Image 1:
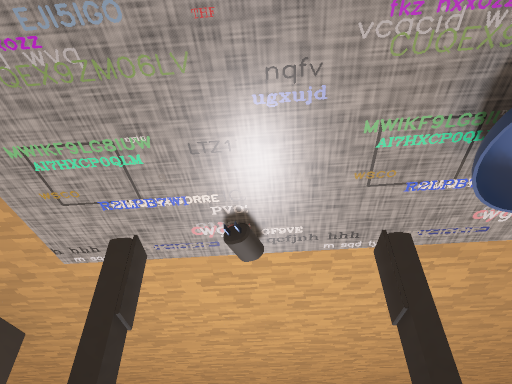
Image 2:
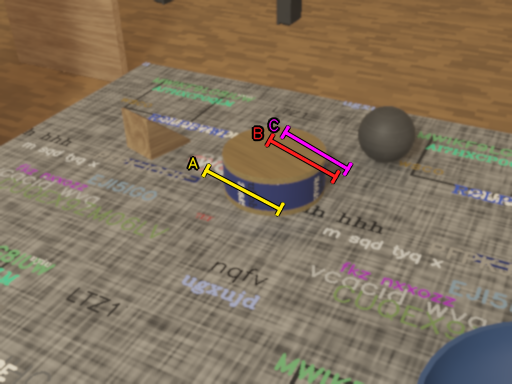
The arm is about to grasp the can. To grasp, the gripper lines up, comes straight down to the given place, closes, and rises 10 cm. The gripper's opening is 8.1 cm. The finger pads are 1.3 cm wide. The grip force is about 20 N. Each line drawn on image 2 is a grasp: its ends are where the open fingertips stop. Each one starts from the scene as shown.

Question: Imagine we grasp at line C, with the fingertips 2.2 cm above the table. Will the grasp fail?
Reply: Yes.

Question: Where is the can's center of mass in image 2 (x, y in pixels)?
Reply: [274, 169]

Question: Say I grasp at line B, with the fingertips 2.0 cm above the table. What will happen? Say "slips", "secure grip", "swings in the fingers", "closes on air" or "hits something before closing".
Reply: hits something before closing
